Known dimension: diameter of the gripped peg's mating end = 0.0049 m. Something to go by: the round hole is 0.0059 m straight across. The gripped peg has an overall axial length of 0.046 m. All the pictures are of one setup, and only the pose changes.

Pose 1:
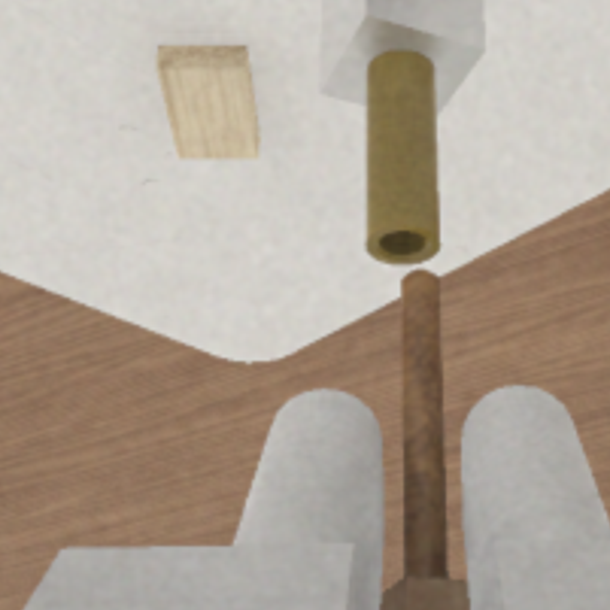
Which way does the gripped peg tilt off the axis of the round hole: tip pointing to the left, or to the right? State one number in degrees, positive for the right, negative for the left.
0
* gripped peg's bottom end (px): (420, 275)
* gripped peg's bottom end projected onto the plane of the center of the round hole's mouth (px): (420, 260)

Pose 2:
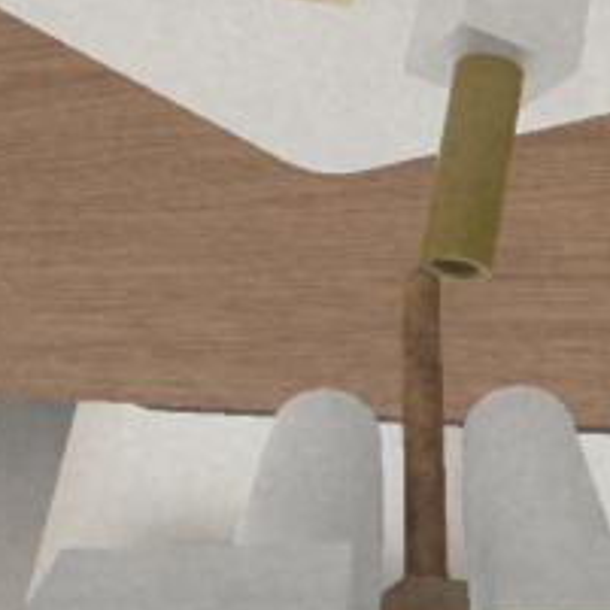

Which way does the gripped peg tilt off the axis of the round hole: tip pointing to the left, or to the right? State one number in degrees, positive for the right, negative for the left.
-10
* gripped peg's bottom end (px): (420, 275)
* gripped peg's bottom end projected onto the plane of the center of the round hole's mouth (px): (421, 267)

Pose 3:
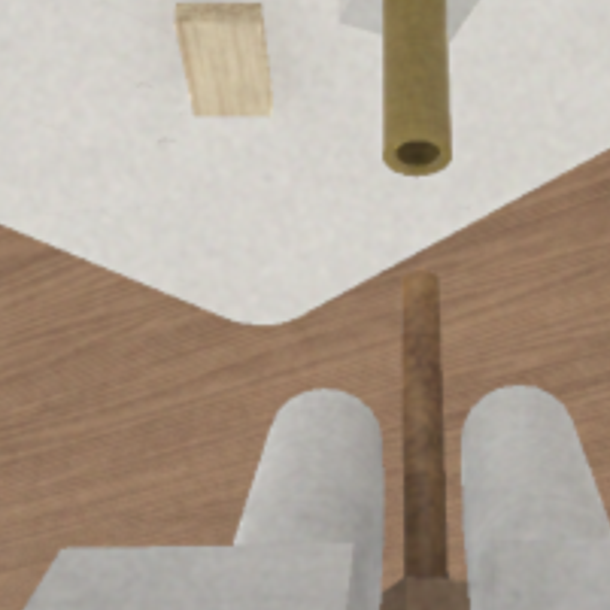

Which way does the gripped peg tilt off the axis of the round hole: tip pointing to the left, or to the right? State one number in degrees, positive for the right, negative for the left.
0
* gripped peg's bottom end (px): (420, 275)
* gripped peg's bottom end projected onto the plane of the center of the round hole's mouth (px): (417, 154)

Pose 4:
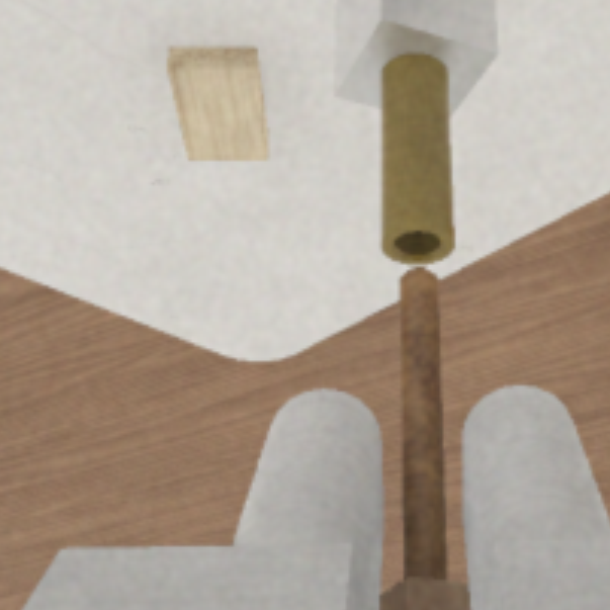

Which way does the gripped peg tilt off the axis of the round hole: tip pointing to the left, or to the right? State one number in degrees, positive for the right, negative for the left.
0
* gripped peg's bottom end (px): (418, 273)
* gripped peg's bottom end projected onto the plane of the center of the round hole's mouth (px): (418, 247)

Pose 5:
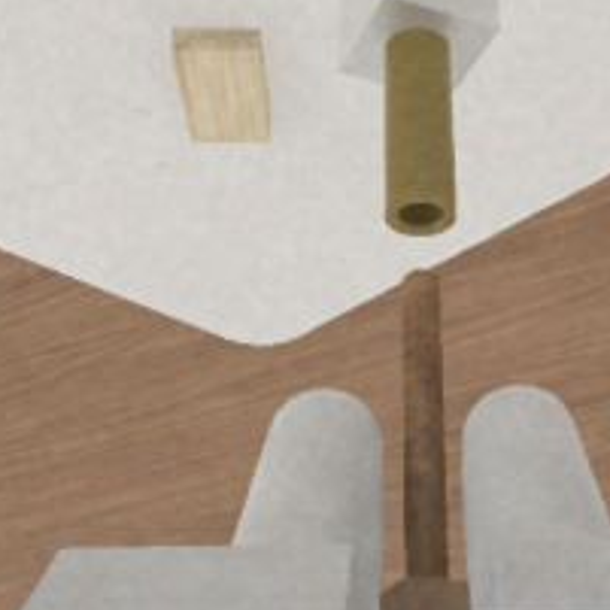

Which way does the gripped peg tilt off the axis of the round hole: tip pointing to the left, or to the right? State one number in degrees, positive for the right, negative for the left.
0
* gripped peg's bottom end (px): (420, 274)
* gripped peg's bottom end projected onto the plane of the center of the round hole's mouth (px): (419, 217)

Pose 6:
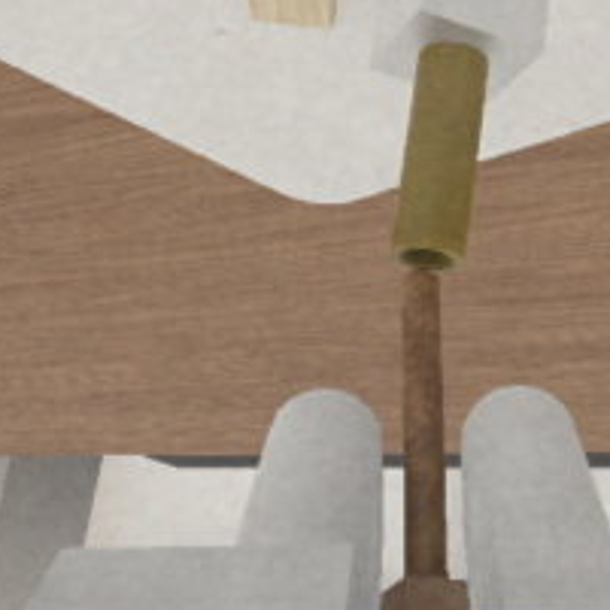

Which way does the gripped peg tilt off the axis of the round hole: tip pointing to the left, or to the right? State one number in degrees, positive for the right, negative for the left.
-8
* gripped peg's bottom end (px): (420, 275)
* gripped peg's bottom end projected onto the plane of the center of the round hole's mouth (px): (420, 271)

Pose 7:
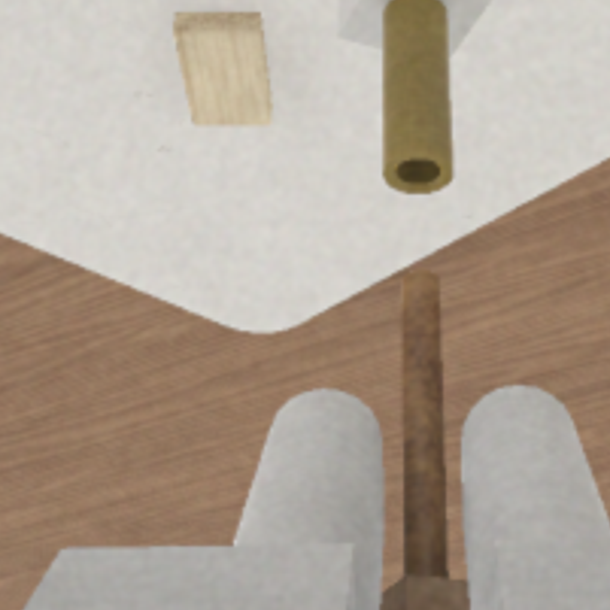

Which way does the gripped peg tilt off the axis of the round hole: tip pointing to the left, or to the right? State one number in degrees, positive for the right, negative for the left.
0
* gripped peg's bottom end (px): (420, 275)
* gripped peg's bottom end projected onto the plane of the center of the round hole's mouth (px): (418, 174)

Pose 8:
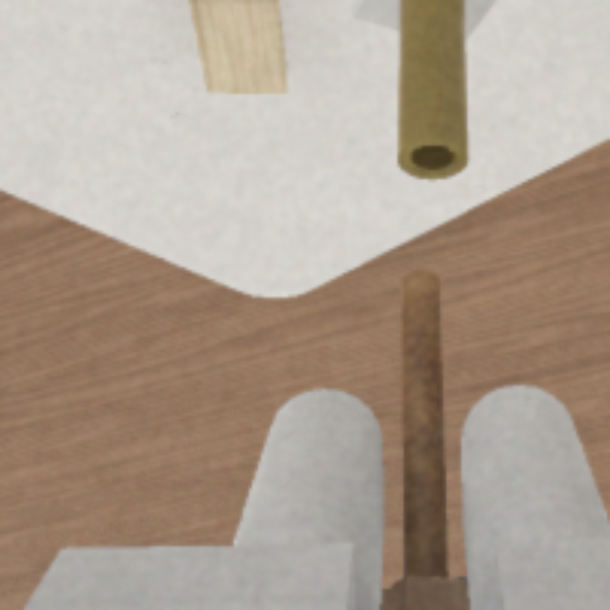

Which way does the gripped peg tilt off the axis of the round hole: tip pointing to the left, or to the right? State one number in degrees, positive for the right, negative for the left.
-1
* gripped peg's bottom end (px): (420, 275)
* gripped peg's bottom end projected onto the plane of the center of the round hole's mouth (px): (420, 162)
